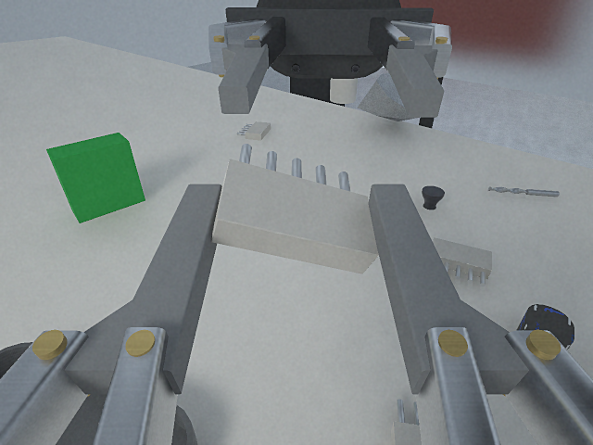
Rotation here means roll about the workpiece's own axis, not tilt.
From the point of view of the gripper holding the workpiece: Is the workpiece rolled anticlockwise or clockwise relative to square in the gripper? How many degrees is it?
clockwise, 20 deg
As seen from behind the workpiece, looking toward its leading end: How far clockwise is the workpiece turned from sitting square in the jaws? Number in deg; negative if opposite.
20
